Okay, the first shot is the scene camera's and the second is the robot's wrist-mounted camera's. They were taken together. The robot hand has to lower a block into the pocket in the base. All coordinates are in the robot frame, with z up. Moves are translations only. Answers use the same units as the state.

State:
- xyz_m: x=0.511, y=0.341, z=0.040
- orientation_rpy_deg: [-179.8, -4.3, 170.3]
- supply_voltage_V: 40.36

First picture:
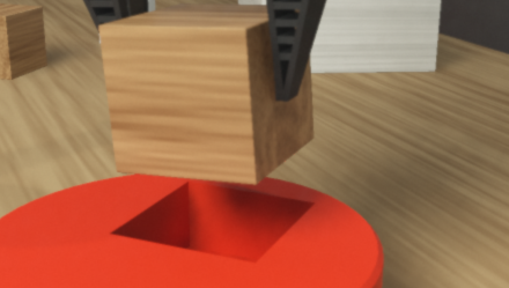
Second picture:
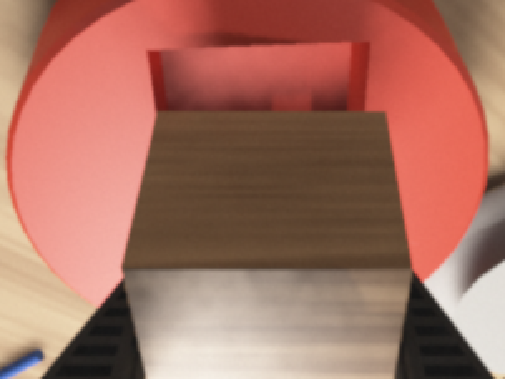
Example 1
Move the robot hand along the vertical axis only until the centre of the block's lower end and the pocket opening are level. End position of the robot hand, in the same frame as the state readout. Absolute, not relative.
x=0.511, y=0.341, z=0.022

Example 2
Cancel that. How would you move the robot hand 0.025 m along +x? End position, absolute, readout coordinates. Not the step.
x=0.536, y=0.341, z=0.040
